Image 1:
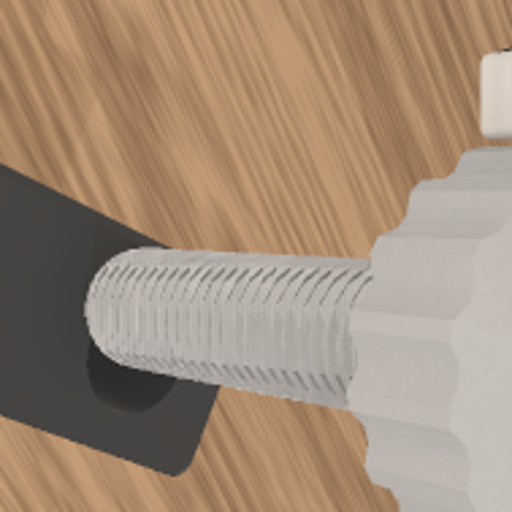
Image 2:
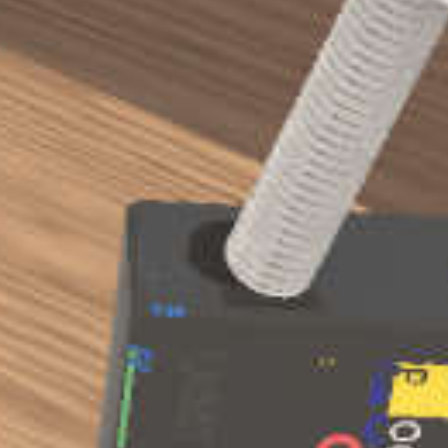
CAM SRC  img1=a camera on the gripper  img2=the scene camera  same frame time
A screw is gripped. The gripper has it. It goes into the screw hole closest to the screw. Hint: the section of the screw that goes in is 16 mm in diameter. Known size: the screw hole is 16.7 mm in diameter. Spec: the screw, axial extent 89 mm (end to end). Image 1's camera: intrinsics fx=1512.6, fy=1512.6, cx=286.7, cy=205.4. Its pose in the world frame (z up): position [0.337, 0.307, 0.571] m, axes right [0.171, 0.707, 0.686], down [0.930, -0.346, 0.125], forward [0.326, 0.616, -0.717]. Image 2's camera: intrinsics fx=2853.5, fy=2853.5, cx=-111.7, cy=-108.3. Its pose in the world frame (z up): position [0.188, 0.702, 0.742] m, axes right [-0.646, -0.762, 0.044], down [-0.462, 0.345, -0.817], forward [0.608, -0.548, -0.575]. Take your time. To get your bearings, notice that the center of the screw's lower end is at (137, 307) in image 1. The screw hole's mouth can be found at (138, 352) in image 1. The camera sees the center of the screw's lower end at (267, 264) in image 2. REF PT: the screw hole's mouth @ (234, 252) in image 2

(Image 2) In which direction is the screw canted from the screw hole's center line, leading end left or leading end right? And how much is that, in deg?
Left, 13°
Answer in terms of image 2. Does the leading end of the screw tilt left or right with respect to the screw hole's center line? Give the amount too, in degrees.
Left, 13°
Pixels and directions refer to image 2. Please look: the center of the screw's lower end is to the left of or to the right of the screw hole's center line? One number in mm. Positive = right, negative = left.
6
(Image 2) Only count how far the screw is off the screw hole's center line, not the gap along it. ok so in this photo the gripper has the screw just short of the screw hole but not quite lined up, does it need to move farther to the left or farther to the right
farther to the left
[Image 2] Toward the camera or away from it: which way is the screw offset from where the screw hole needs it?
Toward
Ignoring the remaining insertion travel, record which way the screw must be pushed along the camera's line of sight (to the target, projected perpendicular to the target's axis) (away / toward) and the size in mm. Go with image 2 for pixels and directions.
Away, 4 mm
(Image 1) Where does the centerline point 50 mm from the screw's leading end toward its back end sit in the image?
(356, 334)
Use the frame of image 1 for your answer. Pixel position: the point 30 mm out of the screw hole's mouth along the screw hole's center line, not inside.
(291, 401)
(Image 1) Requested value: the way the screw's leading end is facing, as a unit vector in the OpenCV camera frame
[-0.54, 0.00, 0.84]
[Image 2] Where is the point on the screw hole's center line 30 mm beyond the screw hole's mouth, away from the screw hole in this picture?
(254, 116)
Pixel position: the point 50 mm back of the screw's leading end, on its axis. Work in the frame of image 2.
(376, 49)
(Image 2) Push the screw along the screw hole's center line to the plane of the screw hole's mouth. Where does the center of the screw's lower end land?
(265, 275)
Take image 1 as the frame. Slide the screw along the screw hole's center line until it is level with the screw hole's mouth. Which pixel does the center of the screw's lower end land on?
(126, 304)
